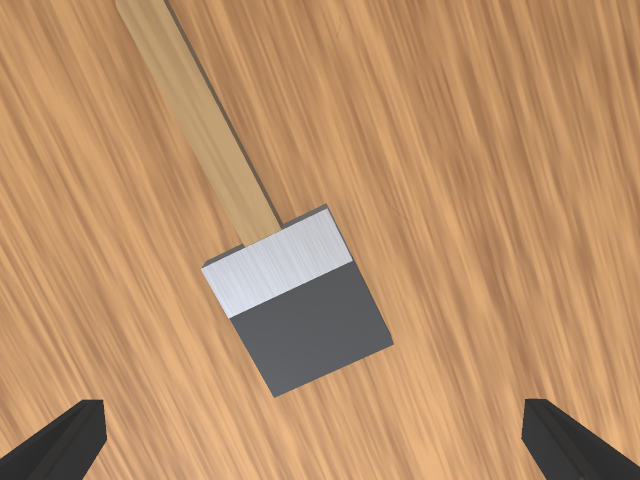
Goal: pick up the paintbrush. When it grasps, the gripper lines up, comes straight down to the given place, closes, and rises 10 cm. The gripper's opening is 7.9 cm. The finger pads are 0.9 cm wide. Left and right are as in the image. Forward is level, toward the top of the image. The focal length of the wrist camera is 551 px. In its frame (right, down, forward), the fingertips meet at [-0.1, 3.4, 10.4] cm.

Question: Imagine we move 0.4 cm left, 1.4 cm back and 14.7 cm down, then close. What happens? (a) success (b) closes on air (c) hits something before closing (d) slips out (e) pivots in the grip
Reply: c

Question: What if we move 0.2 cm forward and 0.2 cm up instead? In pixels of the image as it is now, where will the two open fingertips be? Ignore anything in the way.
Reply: [100, 418] and [527, 417]

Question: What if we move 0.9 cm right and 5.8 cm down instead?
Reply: [211, 308] and [481, 308]

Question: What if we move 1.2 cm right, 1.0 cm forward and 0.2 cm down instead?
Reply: [170, 364] and [587, 363]
